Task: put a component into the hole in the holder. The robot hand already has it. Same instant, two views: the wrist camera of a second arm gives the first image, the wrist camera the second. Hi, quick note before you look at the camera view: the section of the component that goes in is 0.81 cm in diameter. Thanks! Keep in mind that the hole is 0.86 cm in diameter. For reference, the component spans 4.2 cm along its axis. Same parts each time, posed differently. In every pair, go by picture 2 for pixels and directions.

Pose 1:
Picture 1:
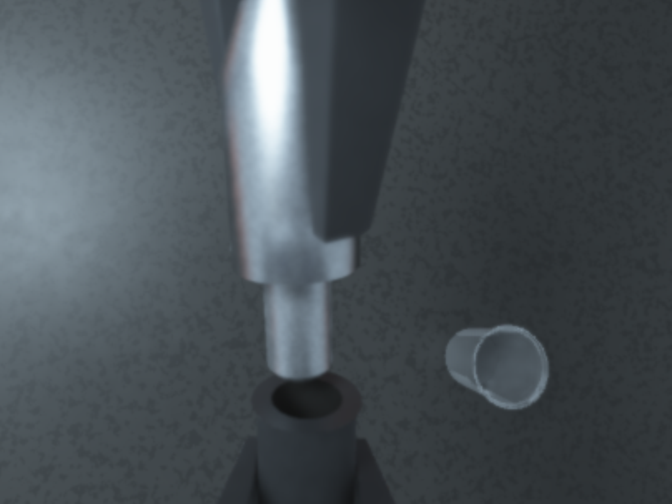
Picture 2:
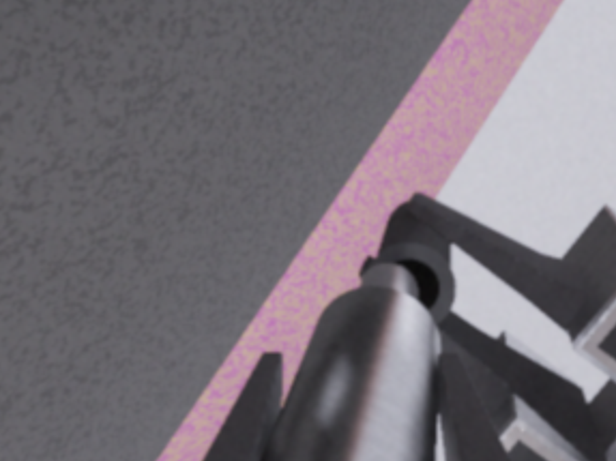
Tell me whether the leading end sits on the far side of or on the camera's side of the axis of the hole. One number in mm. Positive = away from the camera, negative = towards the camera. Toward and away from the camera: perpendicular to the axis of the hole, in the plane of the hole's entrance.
-0.4
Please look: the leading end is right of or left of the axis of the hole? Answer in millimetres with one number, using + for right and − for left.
-2.9
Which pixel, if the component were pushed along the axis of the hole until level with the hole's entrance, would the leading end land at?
(390, 279)

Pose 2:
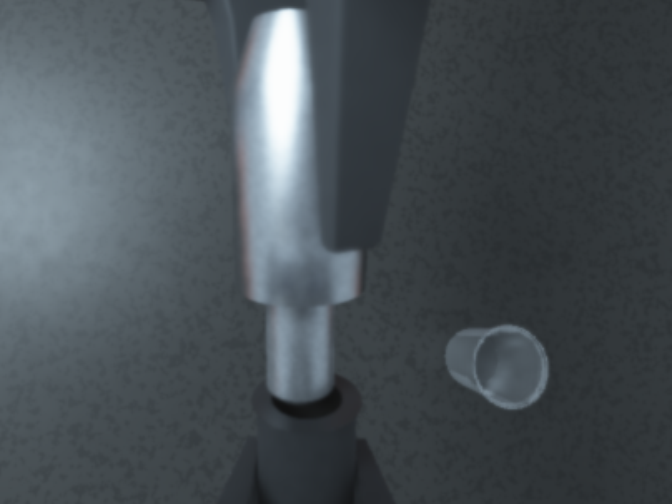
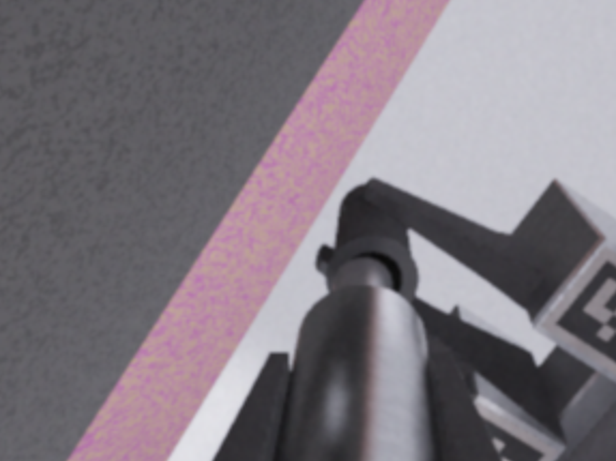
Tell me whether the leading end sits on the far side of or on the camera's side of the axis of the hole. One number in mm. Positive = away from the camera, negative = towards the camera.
0.1
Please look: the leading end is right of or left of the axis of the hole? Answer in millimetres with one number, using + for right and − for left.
-1.4
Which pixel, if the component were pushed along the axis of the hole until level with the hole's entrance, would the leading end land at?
(362, 279)

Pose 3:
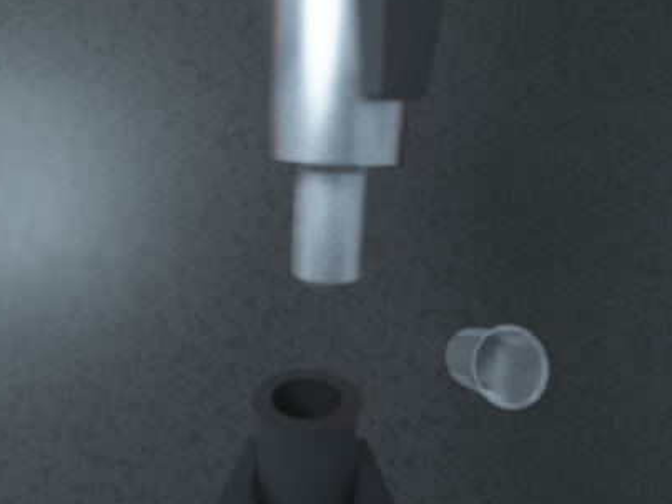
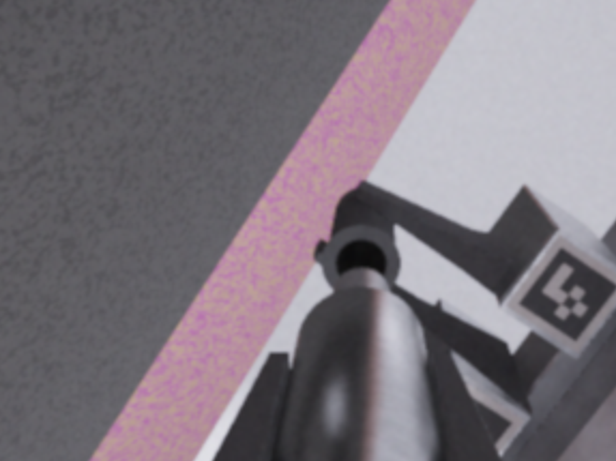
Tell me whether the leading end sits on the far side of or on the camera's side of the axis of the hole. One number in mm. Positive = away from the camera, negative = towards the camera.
-2.4
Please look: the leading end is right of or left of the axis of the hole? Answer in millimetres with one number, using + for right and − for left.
0.2
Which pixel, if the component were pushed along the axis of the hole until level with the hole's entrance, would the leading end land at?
(363, 249)

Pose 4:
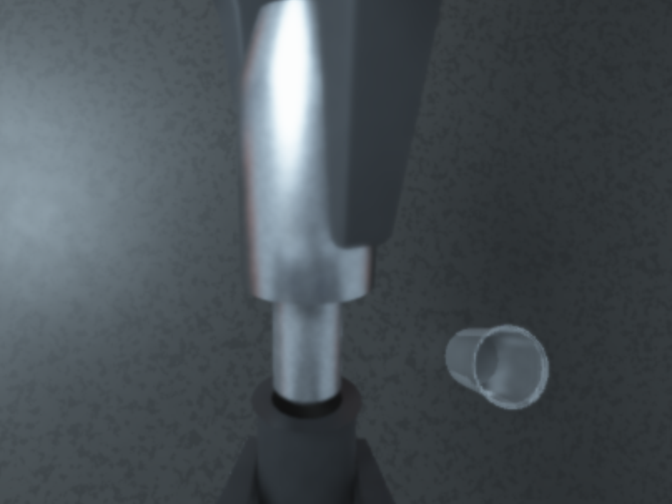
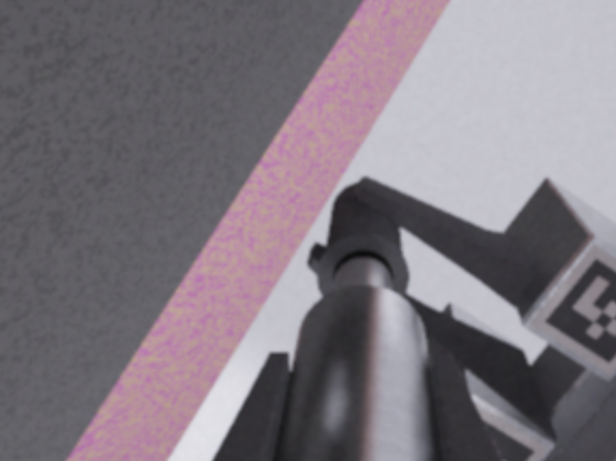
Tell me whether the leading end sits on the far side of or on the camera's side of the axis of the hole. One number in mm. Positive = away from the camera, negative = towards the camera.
-0.1
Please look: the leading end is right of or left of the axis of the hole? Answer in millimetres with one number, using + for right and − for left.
0.0
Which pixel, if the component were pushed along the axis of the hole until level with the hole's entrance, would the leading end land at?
(363, 276)

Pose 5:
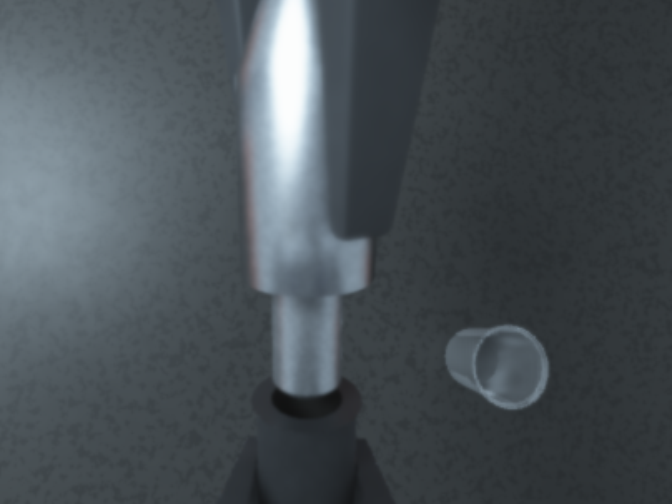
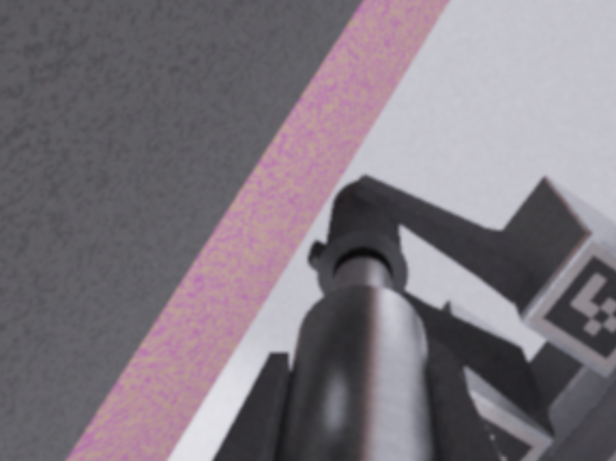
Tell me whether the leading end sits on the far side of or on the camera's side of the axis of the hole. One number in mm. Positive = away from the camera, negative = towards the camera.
0.0
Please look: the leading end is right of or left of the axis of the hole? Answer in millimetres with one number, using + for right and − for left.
0.0
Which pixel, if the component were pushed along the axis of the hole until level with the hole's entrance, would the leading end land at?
(362, 274)
